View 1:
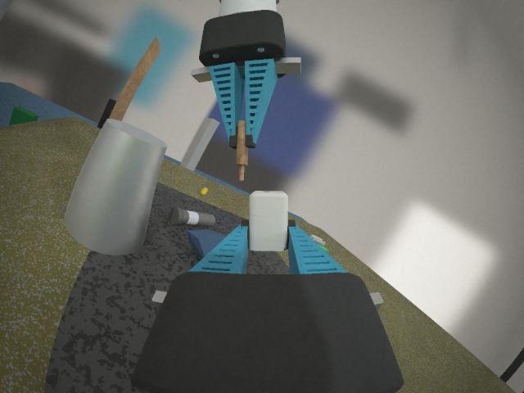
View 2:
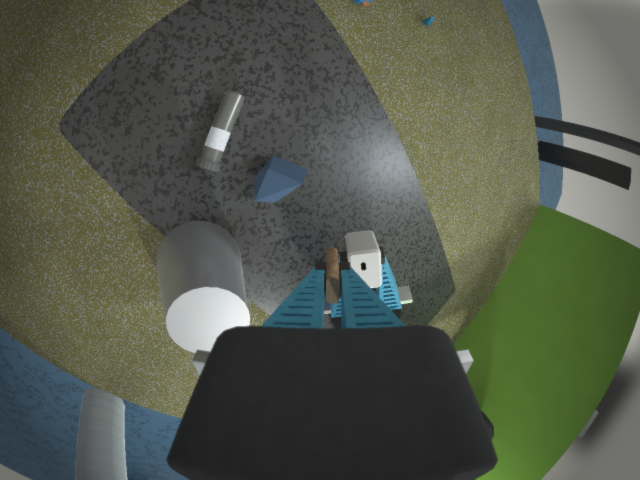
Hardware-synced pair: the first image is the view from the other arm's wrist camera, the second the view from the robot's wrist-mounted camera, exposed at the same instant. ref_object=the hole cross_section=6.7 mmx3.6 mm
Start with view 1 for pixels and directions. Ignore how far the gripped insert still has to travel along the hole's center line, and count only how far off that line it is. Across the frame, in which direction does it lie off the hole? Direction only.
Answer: left
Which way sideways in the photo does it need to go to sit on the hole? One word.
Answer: right
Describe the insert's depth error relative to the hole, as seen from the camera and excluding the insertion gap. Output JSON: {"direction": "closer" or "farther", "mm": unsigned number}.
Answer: {"direction": "farther", "mm": 19.9}
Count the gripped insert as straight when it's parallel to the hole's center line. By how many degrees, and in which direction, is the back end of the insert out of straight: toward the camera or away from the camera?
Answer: 3°, away from the camera
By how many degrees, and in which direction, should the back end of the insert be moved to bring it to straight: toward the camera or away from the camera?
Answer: 3°, toward the camera
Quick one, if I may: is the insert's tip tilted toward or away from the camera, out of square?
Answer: Toward
